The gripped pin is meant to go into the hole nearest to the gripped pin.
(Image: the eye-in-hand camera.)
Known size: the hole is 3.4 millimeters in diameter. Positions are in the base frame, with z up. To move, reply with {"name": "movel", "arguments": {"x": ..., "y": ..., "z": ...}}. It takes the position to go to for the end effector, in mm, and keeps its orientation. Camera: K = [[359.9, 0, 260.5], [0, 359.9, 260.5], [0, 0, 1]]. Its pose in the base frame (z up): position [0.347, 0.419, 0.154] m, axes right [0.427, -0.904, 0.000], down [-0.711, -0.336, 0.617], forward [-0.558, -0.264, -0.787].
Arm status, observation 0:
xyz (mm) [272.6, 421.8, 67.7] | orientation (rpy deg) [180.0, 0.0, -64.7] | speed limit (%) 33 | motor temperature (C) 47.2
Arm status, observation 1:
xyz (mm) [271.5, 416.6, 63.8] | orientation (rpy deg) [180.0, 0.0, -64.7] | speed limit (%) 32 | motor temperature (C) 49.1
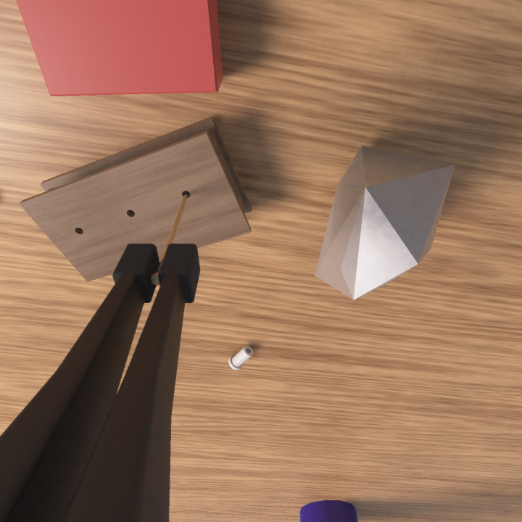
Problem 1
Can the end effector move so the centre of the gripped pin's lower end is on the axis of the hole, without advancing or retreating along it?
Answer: {"name": "movel", "arguments": {"x": 271.3, "y": 416.5, "z": 63.8}}

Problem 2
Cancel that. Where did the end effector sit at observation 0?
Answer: [272.6, 421.8, 67.7]

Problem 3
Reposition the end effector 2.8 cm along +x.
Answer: {"name": "movel", "arguments": {"x": 299.5, "y": 416.6, "z": 63.8}}
